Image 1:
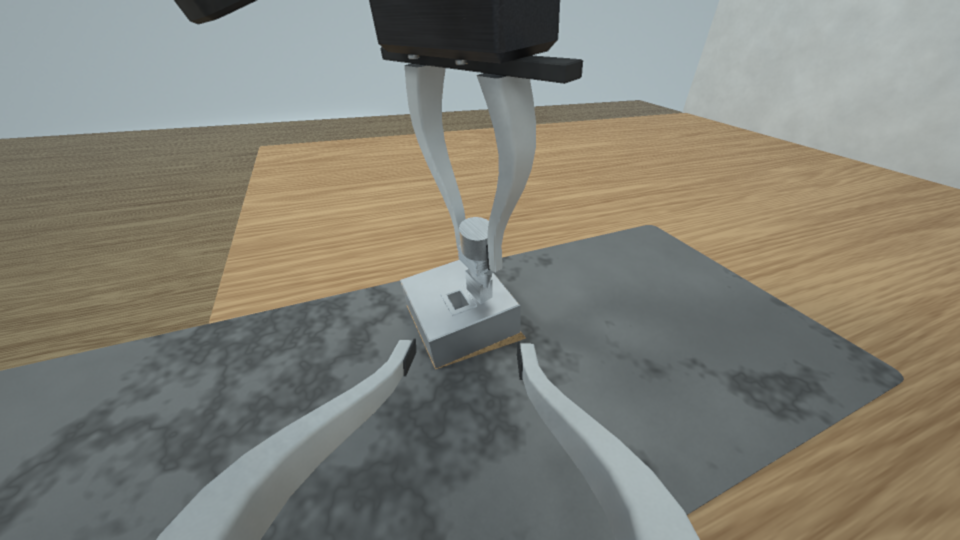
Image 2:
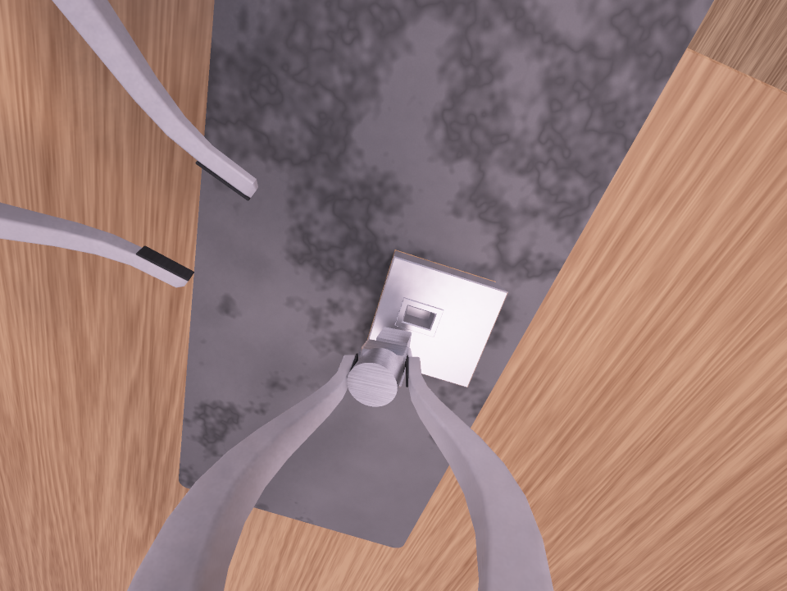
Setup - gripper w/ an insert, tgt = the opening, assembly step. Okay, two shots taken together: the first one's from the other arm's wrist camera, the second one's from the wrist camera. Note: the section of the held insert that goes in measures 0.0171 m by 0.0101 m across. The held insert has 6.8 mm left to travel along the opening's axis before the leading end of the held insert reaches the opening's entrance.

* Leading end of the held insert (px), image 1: (479, 293)
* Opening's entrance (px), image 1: (457, 299)
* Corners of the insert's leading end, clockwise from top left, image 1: (467, 289), (478, 283), (491, 297), (480, 304)
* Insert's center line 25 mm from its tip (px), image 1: (478, 269)
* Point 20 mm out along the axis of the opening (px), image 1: (454, 277)
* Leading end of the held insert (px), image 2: (397, 336)
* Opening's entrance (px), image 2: (419, 318)
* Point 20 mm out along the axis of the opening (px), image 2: (420, 330)
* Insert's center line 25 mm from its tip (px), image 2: (388, 352)
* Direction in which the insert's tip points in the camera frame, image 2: [0.18, -0.19, 0.96]
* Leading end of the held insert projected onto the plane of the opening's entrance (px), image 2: (397, 332)
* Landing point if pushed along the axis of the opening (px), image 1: (480, 300)

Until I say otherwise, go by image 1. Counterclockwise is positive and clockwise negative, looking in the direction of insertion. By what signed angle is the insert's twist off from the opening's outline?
+10°

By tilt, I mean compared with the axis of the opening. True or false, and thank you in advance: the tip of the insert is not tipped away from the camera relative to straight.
False

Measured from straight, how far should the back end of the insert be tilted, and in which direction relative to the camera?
9°, away from the camera

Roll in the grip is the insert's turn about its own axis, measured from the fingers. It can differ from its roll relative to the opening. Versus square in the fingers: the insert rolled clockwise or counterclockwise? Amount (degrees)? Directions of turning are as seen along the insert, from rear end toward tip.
Clockwise, 7°

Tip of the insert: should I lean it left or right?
Right.

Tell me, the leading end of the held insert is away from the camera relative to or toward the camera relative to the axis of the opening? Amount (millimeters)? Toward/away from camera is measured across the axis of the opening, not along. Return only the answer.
Toward, 5 mm

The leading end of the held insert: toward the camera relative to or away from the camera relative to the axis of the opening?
Toward

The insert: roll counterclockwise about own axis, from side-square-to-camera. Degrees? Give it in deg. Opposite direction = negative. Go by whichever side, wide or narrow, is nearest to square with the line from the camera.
34
